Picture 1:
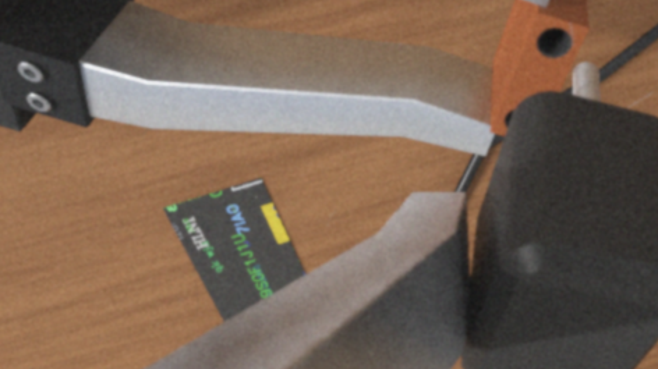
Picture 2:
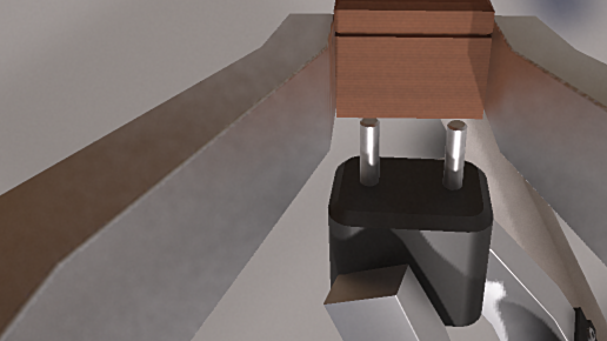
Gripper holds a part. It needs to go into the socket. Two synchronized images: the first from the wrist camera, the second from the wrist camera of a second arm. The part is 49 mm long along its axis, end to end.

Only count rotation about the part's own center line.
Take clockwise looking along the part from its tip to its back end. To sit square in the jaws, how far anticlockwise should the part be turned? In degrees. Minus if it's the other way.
-16
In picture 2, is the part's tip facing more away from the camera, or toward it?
toward
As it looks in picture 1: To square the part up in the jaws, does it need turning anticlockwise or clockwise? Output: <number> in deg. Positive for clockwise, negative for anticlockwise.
-16
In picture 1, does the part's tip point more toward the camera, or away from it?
away
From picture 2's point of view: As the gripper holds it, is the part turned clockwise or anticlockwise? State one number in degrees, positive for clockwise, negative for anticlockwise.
-16
